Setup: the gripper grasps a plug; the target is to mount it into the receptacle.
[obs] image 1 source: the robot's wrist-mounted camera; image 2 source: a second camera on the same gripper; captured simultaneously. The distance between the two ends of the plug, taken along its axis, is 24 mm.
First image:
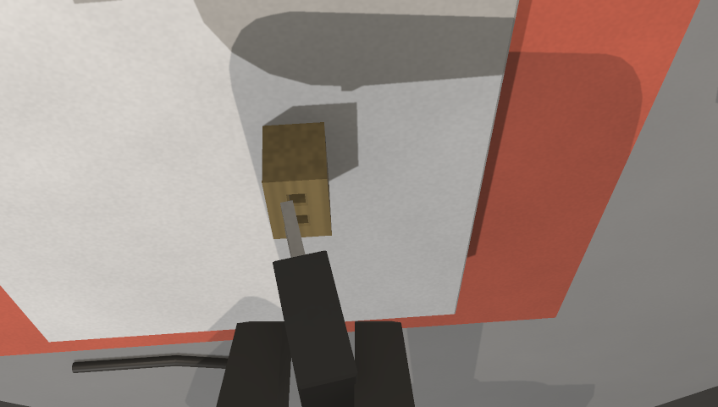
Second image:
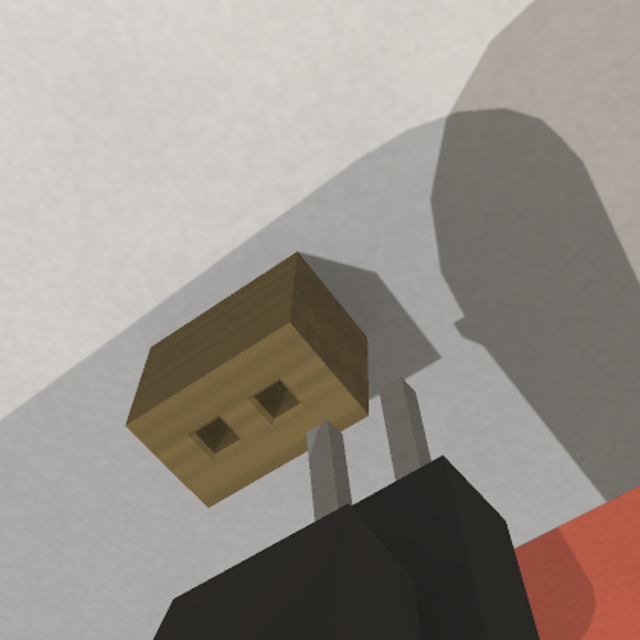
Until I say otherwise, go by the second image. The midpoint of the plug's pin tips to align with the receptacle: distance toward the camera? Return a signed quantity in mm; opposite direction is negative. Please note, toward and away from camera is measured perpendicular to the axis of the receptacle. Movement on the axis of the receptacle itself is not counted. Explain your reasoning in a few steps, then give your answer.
The second image: tip at (360, 412), receptacle at (246, 420)
The first image: tip at (288, 217), receptacle at (298, 210)
Let g be the gap along the axis, d the offset away from the second image's camera, and s the offset to the right in the second image
s ≈ 6.9 mm
In the second image it looks -1.4 mm out along the axis: 0.58 g + 0.81 d - 0.07 s = -1.4
In the first image it looks -1.2 mm across the axis (right is positive): 0.8 d + 0.6 s = -1.2
Solving: g = 7.7 mm, d = -6.7 mm
Final answer: -6.7
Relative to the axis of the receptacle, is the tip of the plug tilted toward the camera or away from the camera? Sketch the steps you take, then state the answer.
Tip at (360, 412)
10 mm back along its center line: (382, 547)
If it were straight, that would be at (361, 529)
The difference has a component of 19.2 px away from the camera
At about 15.45 px/mm, that's 19.2 / 15.45 = 1.2 mm
Its rear end leans asin(1.2 / 10) = 7° that way, so its tip points toward the camera
Final answer: Toward
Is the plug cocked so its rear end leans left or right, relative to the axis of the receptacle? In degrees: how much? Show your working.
Tip at (360, 412)
10 mm back along its center line: (382, 547)
If it were straight, that would be at (361, 529)
The difference has a component of 23.3 px right
At about 20.23 px/mm, that's 23.3 / 20.23 = 1.2 mm
Its rear end leans asin(1.2 / 10) = 7° that way, so its tip points left
Final answer: 7 degrees right
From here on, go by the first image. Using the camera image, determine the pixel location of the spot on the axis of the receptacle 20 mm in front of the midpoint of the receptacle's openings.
(301, 341)
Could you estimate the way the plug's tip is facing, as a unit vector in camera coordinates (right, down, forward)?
[-0.24, -0.78, 0.58]
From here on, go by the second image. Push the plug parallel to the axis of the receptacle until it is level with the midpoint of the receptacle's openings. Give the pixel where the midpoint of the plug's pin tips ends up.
(359, 343)
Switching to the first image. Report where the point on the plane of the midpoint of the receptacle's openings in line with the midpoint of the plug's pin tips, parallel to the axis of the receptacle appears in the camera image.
(288, 168)
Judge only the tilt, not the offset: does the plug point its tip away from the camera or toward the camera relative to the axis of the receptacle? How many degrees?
1 degree away
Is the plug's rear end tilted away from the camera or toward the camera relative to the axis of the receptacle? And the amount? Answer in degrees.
1 degree toward
